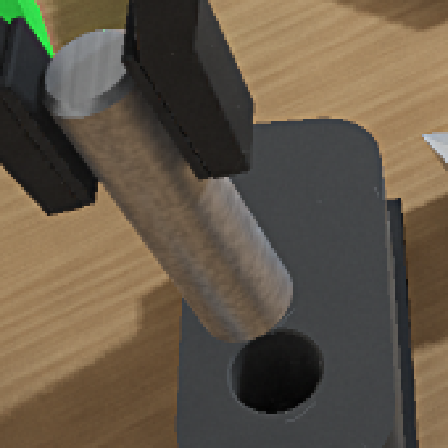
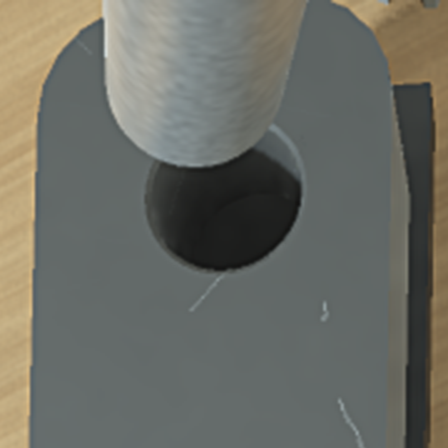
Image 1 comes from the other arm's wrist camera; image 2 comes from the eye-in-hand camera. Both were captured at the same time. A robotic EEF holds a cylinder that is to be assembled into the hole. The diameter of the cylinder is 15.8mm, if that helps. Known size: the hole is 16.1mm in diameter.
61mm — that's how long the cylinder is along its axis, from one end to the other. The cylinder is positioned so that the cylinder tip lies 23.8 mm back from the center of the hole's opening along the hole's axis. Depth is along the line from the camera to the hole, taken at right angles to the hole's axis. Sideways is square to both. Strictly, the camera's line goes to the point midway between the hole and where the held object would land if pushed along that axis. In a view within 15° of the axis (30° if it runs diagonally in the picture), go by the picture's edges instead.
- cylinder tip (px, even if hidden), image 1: (250, 304)
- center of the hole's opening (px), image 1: (275, 370)
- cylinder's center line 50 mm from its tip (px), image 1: (122, 115)
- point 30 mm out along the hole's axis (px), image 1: (252, 272)
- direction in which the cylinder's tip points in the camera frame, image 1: [0.27, 0.67, 0.70]
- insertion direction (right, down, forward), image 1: [0.04, 0.69, 0.72]
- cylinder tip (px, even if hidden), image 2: (194, 84)
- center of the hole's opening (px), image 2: (224, 193)
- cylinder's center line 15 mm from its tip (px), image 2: (202, 11)
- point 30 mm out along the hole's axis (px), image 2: (166, 77)
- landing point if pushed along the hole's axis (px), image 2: (236, 175)
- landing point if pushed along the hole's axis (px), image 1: (268, 380)
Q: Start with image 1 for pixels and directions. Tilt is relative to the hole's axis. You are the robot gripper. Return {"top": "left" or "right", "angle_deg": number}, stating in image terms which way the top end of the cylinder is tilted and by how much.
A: {"top": "left", "angle_deg": 12.7}
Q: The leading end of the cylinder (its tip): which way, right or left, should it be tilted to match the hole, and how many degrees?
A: Left, 12.7°
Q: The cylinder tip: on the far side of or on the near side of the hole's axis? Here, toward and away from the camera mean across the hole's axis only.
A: near side
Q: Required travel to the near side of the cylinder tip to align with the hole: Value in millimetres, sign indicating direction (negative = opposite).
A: -1.5
